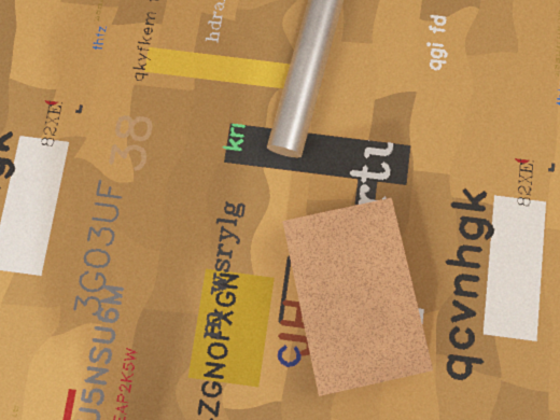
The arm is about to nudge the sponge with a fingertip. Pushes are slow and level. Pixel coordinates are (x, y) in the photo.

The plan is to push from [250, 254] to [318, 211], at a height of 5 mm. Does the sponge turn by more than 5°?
Yes.

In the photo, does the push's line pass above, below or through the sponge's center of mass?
Above it

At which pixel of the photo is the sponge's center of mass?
[355, 295]

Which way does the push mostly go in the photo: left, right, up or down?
right
